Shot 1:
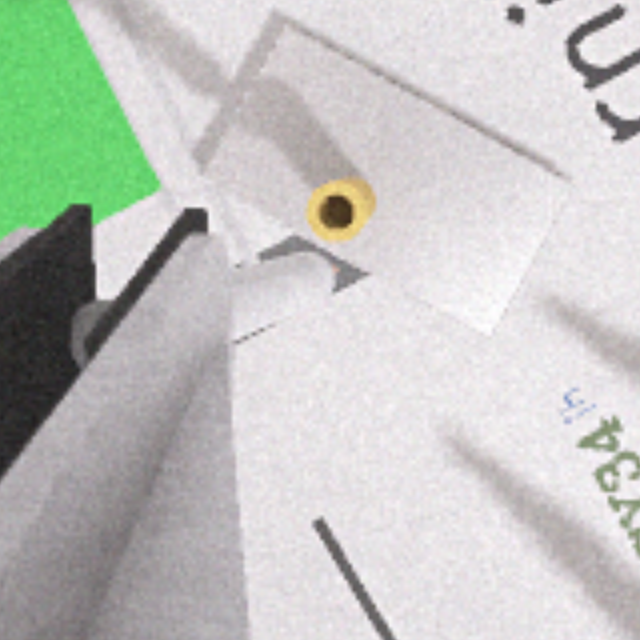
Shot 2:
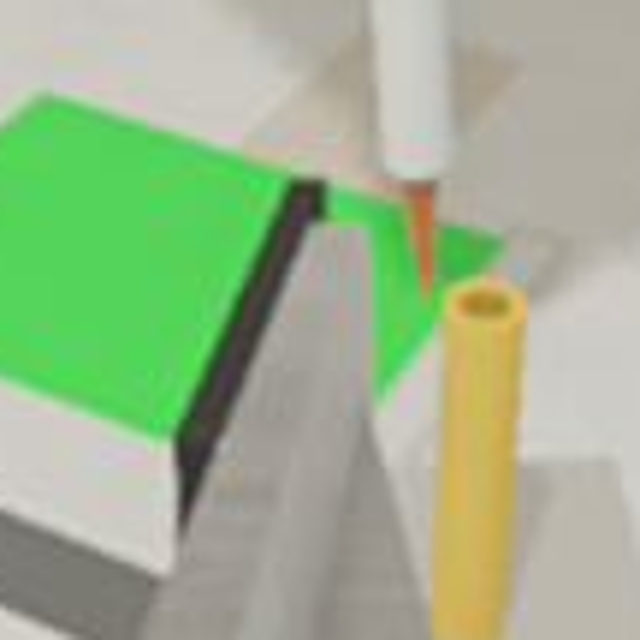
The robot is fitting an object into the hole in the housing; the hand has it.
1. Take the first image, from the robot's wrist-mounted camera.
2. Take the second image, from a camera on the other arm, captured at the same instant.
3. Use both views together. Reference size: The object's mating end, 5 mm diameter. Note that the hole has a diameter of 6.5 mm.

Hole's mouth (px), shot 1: (336, 212)
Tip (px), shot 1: (335, 269)
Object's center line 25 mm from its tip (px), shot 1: (296, 282)
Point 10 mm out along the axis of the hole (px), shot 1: (332, 215)
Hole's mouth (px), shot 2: (485, 304)
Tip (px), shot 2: (425, 297)
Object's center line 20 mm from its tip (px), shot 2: (417, 148)
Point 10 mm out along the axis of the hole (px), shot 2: (489, 239)
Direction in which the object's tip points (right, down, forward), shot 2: [0.04, 0.95, 0.31]
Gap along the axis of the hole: 5.2 mm
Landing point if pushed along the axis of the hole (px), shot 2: (424, 331)
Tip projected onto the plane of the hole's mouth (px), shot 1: (337, 266)
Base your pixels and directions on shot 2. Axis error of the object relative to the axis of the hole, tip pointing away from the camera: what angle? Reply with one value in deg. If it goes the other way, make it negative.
-8
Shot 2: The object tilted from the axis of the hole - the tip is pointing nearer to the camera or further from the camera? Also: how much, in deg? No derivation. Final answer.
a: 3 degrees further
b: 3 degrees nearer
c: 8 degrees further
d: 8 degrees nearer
d
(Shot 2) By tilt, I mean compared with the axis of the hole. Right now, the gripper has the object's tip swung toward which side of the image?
Right
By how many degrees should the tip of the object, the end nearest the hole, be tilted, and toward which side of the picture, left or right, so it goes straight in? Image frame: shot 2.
5° to the left
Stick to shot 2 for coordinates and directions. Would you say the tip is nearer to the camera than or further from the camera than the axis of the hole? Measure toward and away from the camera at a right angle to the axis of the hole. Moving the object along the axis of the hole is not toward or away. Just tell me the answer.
Nearer
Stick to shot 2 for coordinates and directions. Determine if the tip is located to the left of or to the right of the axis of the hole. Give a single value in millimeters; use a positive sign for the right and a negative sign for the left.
-7.5
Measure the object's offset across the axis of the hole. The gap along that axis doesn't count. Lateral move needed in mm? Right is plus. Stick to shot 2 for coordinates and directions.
7.5 mm
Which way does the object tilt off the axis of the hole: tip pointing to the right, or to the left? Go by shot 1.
Right
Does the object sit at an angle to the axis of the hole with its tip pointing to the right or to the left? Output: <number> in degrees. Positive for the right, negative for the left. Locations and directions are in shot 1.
10
